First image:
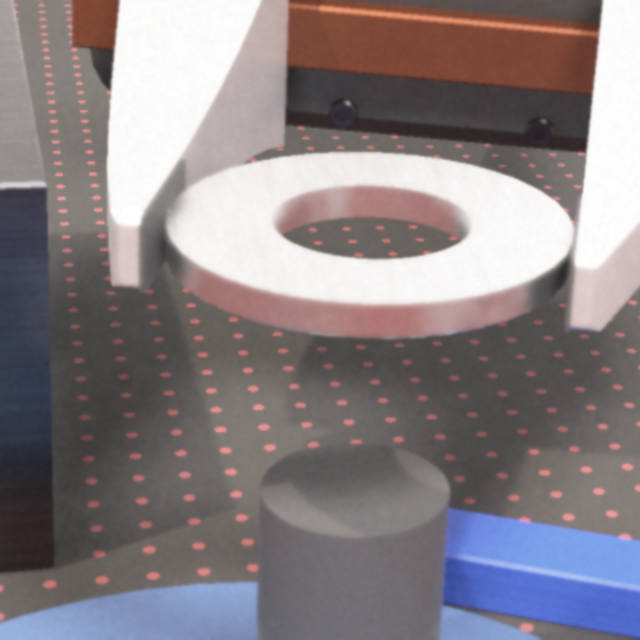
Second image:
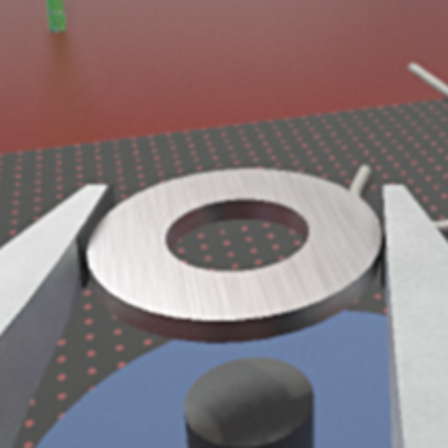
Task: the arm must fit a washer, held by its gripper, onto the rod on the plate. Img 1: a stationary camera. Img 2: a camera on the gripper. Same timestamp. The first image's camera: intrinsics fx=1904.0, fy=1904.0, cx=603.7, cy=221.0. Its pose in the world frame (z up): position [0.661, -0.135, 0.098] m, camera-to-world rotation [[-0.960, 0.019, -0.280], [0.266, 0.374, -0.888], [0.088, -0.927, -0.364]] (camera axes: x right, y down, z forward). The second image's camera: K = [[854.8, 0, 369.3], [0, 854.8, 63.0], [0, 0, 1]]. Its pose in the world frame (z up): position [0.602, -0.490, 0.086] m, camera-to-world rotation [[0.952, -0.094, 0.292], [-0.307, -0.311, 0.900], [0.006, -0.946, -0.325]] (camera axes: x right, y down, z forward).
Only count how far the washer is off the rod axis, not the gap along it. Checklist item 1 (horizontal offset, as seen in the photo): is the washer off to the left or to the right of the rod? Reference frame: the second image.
Left
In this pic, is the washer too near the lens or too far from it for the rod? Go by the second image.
Too near
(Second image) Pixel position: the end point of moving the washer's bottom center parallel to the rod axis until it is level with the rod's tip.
[246, 405]
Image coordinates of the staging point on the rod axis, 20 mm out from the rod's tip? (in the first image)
[361, 351]
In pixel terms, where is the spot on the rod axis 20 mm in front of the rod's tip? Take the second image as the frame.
[245, 310]
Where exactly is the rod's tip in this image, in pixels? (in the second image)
[249, 398]
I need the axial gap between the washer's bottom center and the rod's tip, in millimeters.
33
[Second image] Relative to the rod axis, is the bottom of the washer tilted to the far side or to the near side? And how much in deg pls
0.1 deg to the far side
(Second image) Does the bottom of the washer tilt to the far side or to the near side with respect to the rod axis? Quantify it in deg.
0.1 deg to the far side
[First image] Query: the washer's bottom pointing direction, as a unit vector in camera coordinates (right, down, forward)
[-0.08, 0.93, 0.36]
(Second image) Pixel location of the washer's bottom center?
[238, 254]
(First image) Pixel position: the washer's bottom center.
[371, 253]
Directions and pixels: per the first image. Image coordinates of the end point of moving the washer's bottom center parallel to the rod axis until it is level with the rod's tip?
[360, 481]
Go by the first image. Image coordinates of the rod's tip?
[355, 487]
